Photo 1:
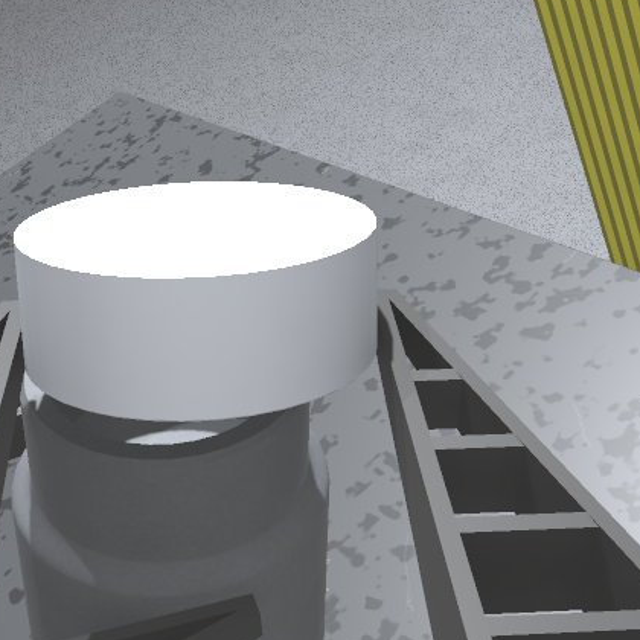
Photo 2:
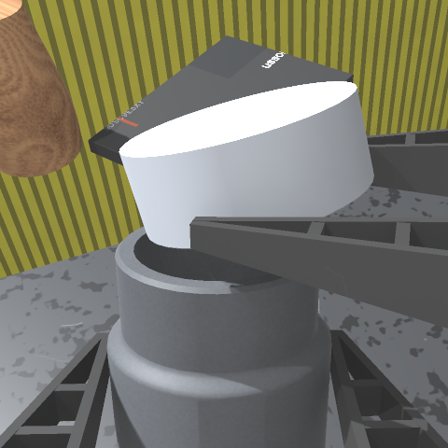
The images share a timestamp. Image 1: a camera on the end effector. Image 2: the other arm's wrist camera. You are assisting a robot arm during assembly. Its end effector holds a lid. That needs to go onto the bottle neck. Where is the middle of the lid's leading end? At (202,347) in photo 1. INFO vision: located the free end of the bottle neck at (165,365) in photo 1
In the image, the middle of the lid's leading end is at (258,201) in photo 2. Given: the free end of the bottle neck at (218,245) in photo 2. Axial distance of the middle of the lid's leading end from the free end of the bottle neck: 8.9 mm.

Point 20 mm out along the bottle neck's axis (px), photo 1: (159,257)
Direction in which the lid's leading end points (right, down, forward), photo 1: [0.03, 0.97, 0.26]
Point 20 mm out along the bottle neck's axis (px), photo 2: (216,157)
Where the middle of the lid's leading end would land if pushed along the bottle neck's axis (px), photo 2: (258,238)
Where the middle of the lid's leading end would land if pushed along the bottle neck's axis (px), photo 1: (204,395)
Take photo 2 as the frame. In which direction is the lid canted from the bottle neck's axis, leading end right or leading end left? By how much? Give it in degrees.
Right, 15°
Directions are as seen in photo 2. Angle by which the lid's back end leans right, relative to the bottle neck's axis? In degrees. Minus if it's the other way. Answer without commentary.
-15
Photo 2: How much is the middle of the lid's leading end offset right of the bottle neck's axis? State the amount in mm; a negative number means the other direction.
9
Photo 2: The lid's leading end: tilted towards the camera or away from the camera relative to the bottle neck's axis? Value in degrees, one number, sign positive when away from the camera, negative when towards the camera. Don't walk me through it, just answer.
-3
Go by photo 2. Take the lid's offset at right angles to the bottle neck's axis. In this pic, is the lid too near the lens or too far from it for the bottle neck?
Too far
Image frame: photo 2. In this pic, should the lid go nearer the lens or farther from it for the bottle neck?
Nearer
